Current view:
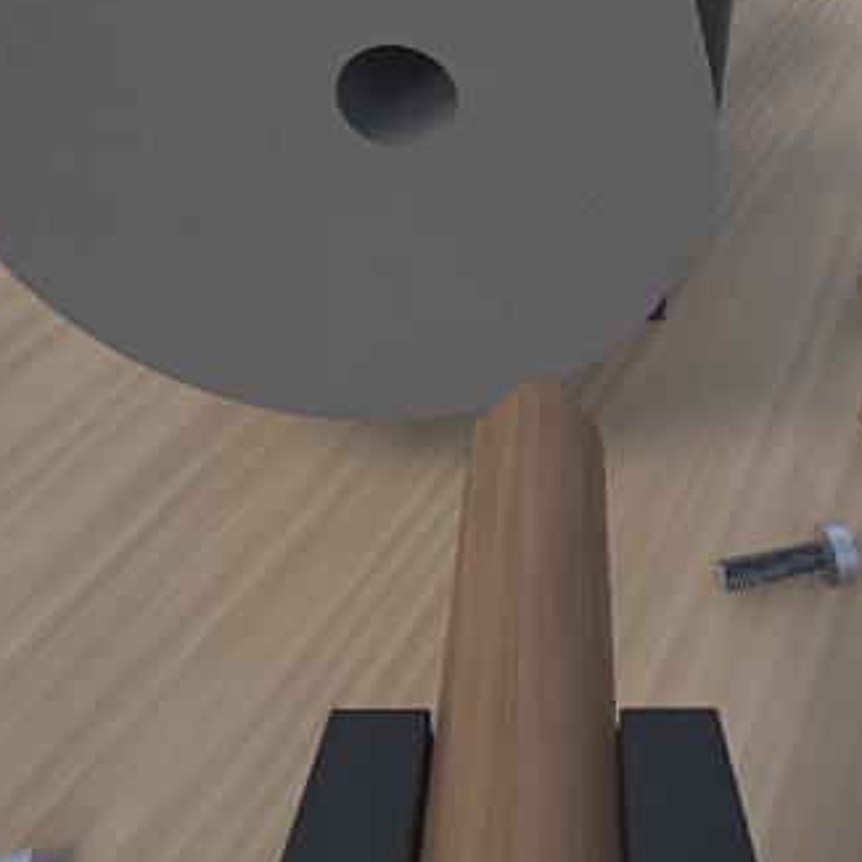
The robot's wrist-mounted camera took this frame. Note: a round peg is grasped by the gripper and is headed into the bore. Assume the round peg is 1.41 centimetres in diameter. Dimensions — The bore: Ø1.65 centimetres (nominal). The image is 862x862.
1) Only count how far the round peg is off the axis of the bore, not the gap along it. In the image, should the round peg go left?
Yes
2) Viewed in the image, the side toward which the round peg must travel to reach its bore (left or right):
Left
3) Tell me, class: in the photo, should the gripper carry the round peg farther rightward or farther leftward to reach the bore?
It should carry it farther leftward.
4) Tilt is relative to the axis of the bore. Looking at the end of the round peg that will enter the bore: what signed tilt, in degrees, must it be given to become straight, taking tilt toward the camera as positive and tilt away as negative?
7.7°
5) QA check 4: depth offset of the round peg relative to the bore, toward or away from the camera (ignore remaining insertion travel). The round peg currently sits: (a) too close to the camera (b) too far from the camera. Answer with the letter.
b
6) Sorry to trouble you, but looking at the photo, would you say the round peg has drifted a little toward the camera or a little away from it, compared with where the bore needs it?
away
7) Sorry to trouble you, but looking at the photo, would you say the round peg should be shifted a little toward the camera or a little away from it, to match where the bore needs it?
toward
